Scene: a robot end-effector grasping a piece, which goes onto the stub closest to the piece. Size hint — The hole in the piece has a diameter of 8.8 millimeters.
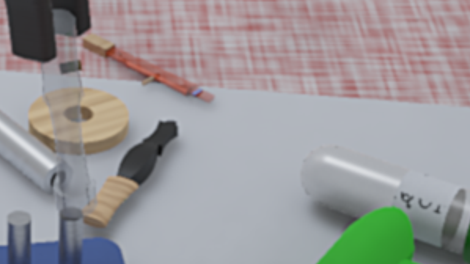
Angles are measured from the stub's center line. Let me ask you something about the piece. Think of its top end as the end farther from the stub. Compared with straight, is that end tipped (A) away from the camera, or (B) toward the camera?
B
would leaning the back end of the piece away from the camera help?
yes
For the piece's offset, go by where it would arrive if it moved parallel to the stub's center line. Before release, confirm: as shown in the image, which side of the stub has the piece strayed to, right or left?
Right
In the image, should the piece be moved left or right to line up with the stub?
Left
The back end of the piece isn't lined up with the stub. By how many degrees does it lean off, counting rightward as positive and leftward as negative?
-6°
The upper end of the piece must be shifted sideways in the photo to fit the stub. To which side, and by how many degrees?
Right, 6°
